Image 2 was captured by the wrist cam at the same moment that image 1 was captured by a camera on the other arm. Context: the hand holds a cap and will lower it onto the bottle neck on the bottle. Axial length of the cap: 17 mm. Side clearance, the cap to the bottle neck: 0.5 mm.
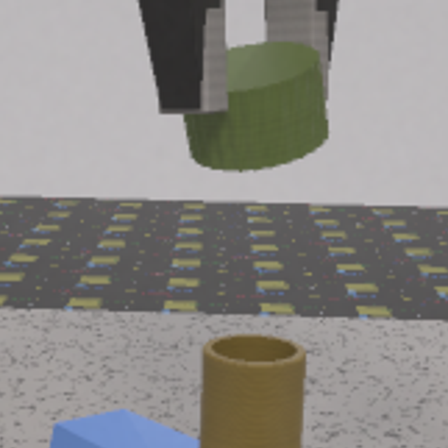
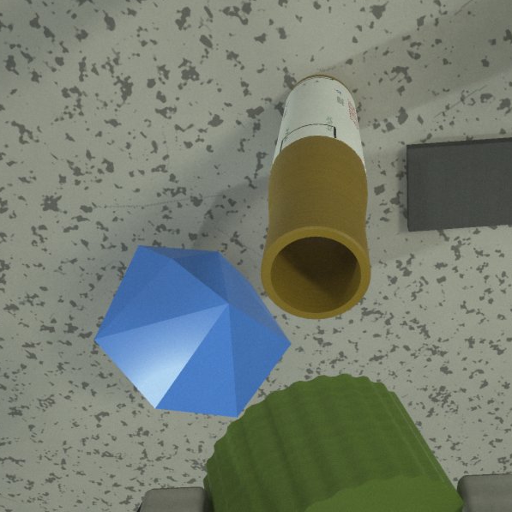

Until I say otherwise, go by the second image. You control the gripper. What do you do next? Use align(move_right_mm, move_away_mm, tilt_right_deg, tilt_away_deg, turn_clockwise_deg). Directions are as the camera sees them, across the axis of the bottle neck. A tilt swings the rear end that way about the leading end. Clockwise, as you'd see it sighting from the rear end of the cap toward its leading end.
align(0.0, -0.9, -19, 1, 0)

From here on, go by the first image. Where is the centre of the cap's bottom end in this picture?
(259, 142)

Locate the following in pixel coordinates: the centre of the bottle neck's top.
(254, 348)

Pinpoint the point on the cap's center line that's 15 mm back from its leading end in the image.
(248, 75)

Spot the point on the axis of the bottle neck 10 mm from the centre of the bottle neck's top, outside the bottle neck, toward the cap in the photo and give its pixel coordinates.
(256, 306)

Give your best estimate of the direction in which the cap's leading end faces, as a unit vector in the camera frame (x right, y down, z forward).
[0.18, 0.85, 0.49]

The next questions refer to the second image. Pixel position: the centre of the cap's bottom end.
(311, 457)

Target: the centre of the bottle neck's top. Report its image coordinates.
(316, 276)

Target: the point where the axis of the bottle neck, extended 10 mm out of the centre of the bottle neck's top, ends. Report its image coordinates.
(315, 303)

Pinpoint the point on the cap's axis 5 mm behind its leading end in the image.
(322, 485)

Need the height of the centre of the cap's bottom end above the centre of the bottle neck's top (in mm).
46.6 mm

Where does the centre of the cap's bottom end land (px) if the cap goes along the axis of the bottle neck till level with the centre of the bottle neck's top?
(316, 279)

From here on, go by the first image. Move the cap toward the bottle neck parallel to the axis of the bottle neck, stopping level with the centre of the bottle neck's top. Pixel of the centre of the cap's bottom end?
(251, 347)

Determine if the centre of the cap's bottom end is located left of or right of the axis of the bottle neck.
Left

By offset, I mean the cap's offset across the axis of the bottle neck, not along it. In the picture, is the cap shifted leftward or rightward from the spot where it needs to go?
It's shifted leftward.
